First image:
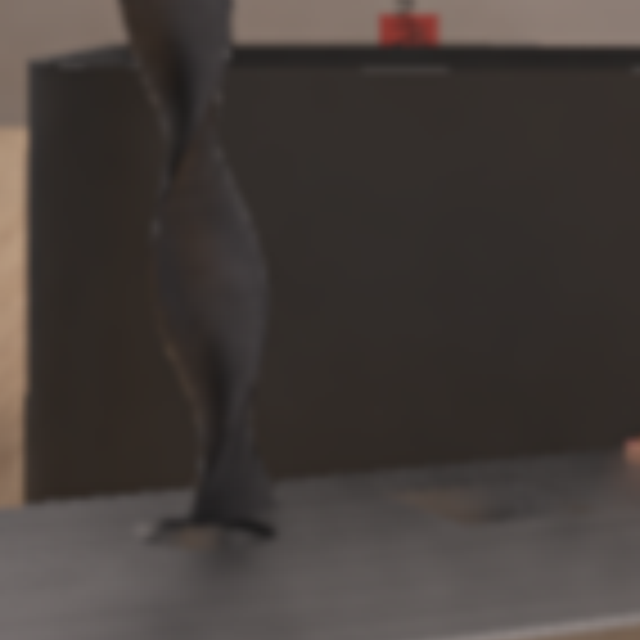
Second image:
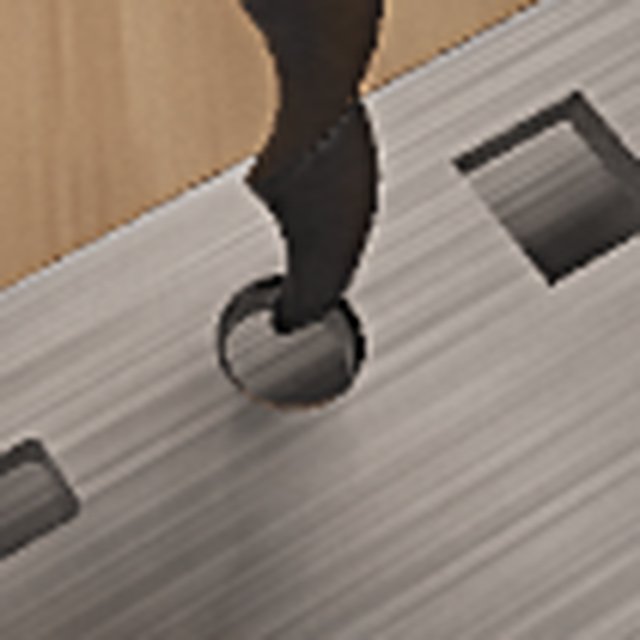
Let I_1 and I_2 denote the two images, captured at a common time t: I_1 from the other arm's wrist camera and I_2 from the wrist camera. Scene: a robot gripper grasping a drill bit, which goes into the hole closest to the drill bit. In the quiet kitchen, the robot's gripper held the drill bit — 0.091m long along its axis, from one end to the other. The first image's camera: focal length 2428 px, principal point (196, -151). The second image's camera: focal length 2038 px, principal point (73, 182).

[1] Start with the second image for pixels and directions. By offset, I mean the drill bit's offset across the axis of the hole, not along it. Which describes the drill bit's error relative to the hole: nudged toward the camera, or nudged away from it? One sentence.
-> It's nudged away from the camera.
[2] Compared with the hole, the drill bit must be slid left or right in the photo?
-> Left
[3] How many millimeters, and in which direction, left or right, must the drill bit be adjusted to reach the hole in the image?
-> 1 mm, left
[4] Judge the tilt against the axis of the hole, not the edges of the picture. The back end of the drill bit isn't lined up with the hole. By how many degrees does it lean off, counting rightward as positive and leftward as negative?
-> -7°
